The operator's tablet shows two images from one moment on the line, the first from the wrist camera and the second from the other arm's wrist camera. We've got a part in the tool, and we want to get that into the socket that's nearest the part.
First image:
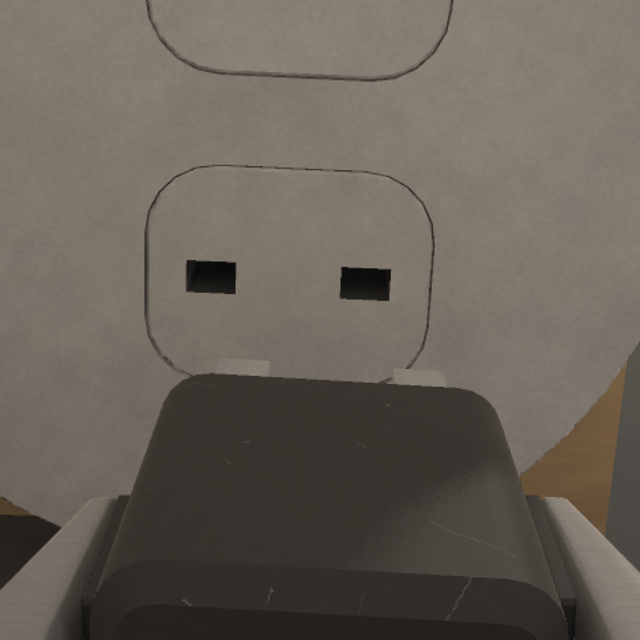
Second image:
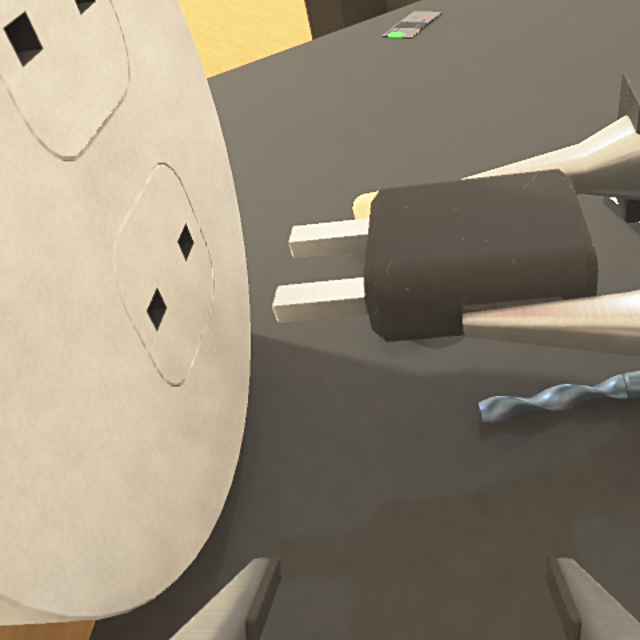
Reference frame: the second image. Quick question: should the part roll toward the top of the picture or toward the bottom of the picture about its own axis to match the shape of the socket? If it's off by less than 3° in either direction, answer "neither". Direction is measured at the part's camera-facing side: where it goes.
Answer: neither
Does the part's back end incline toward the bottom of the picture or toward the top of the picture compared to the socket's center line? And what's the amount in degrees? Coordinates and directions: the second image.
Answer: 0°
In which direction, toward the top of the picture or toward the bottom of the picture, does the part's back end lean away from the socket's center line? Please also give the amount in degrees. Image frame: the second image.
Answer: 0°
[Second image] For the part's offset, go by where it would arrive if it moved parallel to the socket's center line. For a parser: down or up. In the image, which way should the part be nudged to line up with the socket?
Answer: up
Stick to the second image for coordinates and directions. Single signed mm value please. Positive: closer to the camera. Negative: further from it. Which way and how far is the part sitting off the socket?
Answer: -8.8
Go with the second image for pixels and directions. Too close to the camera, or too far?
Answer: Too far.
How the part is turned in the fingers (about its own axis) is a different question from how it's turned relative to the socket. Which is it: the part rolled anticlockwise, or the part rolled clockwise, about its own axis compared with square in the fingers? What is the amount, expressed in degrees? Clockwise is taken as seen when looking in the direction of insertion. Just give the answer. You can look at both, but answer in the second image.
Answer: clockwise, 4°
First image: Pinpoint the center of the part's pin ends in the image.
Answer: (330, 377)
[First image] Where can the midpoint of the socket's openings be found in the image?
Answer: (288, 280)
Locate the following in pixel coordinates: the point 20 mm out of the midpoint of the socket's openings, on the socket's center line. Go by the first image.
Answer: (282, 330)
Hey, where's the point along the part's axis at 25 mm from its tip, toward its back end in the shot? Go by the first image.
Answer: (329, 470)
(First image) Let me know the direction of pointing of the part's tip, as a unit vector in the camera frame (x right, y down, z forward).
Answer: [0.01, -0.27, 0.96]
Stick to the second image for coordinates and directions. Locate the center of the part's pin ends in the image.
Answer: (284, 271)
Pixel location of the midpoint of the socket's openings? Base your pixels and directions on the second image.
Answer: (172, 273)
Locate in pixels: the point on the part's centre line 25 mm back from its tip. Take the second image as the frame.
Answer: (406, 259)
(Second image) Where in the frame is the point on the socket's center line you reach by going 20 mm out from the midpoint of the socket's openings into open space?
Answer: (274, 263)
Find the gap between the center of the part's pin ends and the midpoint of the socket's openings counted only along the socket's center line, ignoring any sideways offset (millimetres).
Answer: 19.4 mm
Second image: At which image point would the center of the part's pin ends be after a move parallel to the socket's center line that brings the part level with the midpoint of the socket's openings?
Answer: (191, 281)
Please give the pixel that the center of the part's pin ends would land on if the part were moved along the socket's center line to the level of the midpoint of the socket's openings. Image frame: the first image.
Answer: (330, 324)
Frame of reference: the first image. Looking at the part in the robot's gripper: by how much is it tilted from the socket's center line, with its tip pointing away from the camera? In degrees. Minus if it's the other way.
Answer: 0
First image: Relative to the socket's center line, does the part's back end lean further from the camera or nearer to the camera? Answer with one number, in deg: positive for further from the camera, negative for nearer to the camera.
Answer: 0
